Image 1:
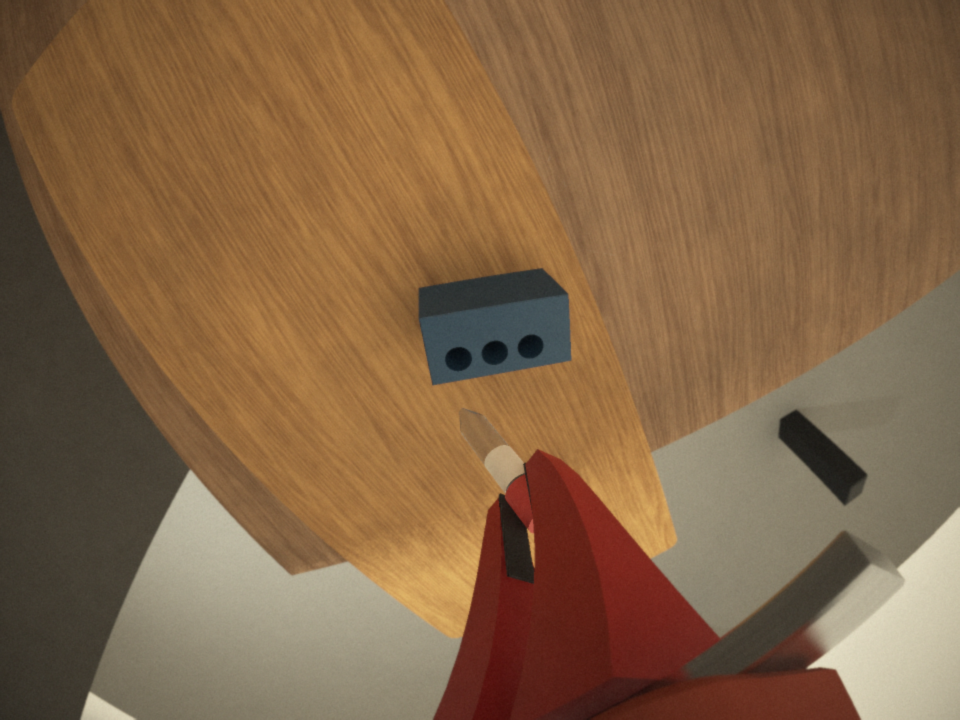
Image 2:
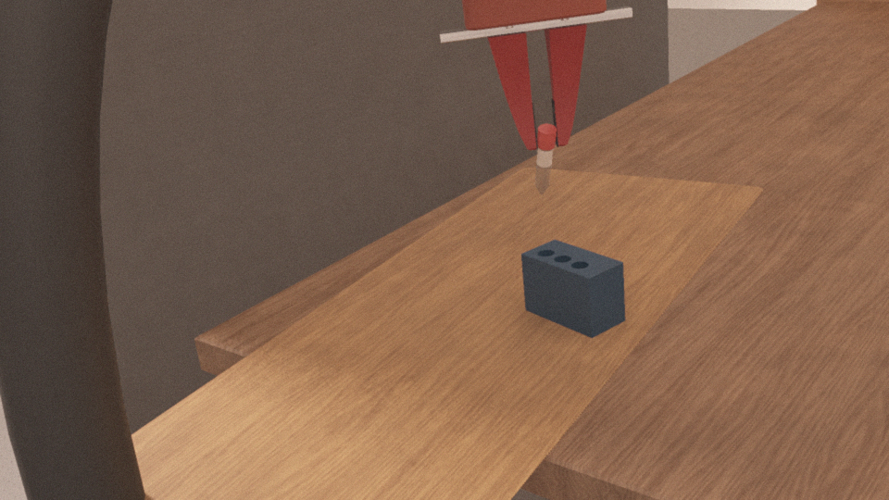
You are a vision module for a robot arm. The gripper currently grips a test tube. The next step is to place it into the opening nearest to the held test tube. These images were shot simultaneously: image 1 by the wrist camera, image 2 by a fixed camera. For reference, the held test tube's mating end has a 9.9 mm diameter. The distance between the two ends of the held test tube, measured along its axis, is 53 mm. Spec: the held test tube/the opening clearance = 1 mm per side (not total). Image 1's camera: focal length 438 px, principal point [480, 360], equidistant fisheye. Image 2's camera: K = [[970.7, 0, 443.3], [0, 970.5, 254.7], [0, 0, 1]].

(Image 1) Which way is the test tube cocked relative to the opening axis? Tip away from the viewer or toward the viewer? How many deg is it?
Toward, 8°
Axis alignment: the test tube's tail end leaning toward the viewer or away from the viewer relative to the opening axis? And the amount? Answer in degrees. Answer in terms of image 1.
Away, 8°
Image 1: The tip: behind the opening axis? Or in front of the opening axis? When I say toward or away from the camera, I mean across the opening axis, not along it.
In front
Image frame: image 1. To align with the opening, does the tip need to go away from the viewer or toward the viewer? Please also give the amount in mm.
Away, 1 mm
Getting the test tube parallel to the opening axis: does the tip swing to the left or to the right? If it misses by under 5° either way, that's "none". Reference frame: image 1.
Right
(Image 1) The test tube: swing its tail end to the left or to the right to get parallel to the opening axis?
Left
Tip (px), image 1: [462, 411]
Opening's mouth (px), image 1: [458, 359]
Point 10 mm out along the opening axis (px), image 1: [460, 369]
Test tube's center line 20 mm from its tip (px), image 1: [489, 445]
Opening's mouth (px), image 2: [546, 253]
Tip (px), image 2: [541, 193]
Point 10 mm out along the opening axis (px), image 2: [545, 239]
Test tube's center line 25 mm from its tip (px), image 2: [544, 164]
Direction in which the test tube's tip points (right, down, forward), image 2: [-0.01, 0.74, 0.68]
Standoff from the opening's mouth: 43 mm
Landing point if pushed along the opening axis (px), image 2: [545, 251]
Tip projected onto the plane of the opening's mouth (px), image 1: [453, 357]
